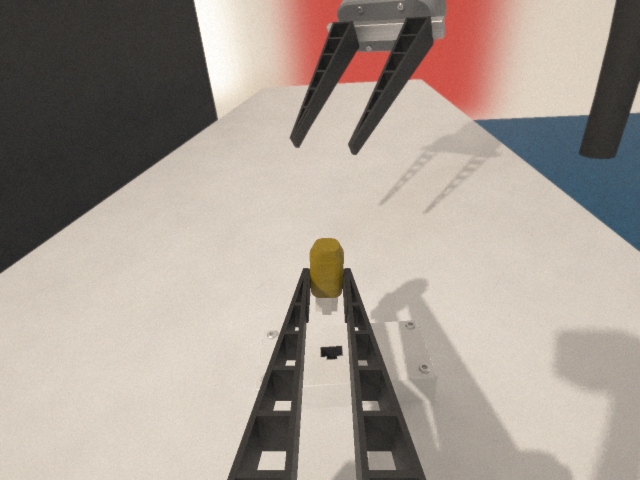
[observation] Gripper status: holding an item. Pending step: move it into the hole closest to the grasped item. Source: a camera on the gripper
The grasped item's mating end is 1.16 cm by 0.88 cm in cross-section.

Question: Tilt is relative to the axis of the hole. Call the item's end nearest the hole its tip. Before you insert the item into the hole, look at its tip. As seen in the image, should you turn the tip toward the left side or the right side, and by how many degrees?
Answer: The right side, 3 degrees
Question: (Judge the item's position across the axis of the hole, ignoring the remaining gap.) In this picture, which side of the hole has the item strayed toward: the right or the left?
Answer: It has strayed toward the left.
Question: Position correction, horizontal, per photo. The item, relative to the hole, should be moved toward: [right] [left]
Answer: Right
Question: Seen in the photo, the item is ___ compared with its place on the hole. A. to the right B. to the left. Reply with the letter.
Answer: B
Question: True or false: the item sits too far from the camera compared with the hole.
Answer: True
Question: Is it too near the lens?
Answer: No
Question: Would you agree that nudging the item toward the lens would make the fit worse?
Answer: No
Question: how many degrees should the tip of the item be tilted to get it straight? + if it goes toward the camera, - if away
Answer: +12°
